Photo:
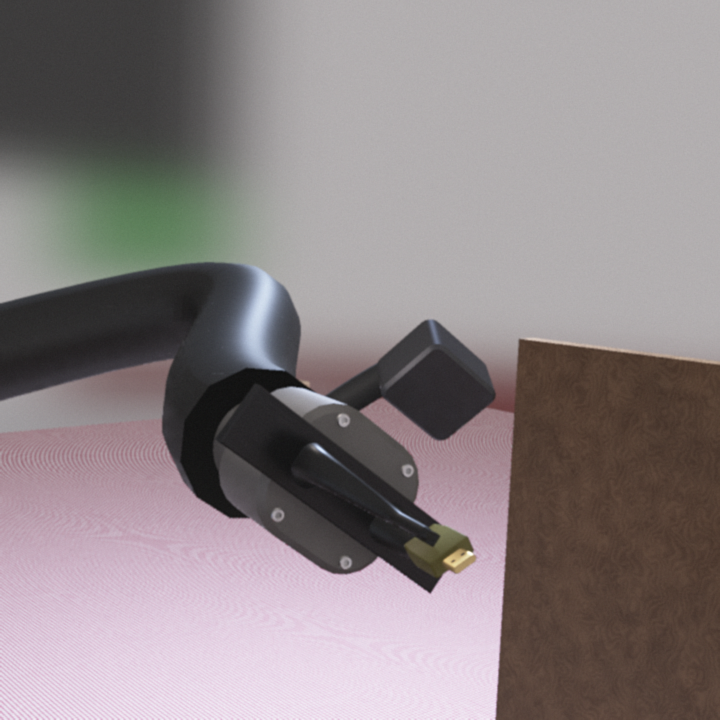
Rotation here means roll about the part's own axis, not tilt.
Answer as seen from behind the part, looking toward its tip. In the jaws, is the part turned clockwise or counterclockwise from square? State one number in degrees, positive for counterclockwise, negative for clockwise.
25
